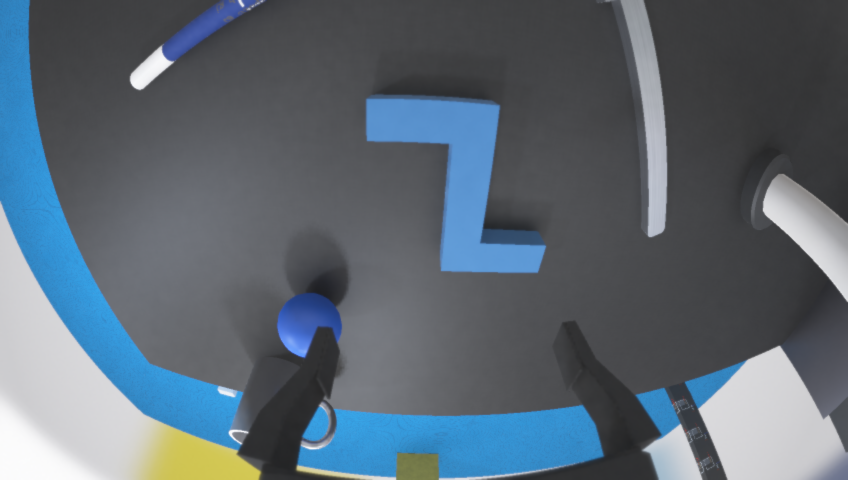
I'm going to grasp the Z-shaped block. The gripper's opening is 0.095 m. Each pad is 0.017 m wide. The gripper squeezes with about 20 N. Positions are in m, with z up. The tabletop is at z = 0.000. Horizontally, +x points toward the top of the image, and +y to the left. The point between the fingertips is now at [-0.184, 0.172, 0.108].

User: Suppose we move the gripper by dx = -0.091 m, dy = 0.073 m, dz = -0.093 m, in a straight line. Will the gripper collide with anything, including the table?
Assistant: Yes

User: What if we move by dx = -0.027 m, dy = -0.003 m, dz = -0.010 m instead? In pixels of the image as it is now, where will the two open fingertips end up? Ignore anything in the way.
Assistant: [357, 358] and [542, 353]

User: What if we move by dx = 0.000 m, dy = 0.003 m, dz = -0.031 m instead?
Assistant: [342, 290] and [532, 288]
